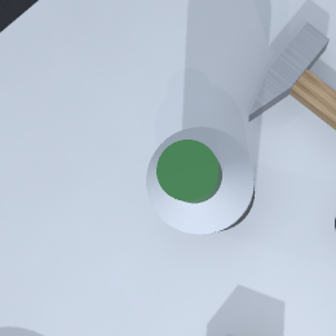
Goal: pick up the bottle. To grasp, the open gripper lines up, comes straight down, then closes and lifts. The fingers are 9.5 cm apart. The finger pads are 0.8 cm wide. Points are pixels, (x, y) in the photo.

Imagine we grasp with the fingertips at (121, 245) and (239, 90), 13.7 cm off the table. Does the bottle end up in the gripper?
Yes.
